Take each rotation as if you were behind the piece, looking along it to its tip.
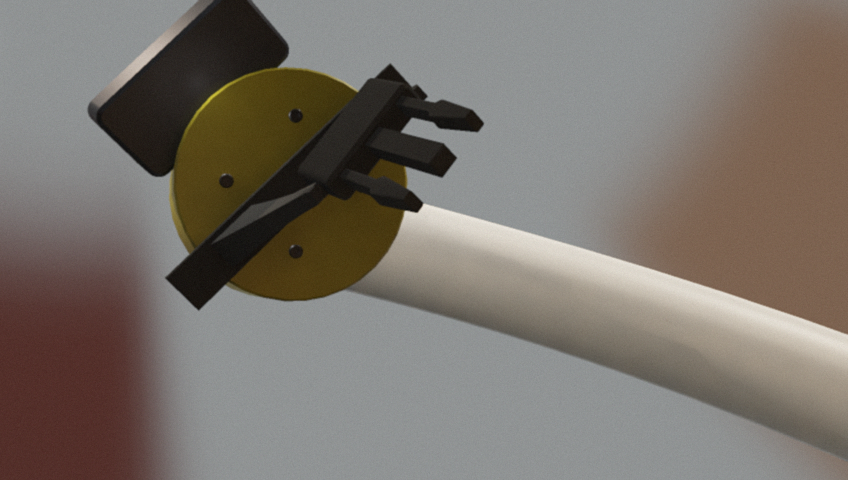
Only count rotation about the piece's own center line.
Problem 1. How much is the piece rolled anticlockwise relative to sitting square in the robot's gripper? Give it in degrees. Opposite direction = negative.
-8
